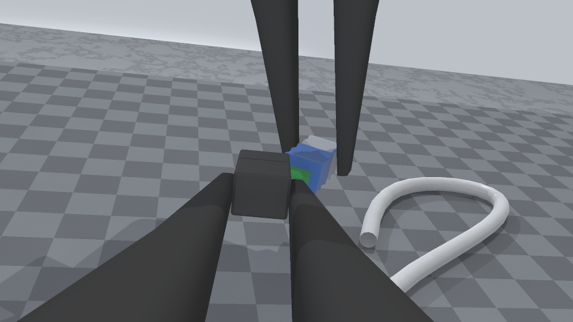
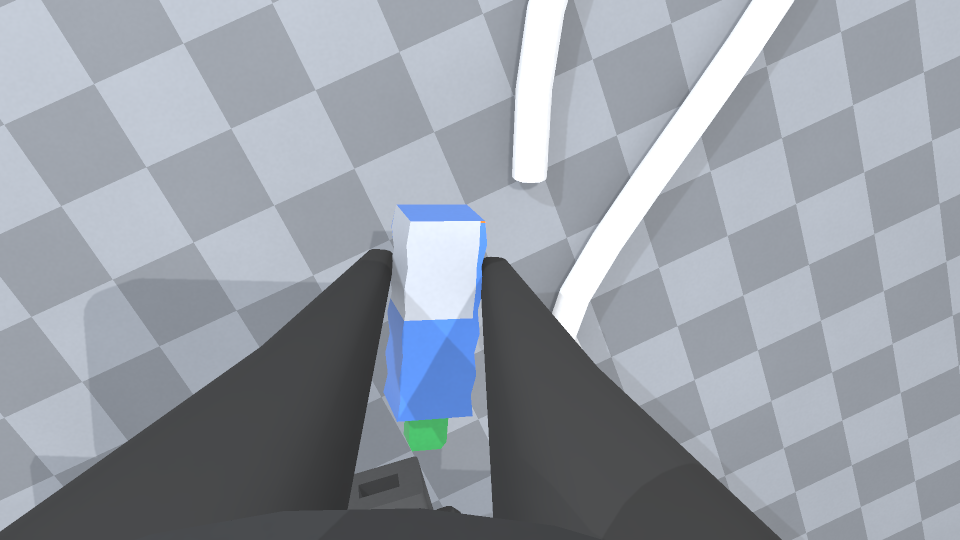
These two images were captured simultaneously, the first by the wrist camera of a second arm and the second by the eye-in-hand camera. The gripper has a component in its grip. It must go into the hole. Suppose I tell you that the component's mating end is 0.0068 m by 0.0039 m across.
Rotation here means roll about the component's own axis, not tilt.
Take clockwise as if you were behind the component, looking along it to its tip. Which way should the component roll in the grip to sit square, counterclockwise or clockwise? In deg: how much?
clockwise, 16°
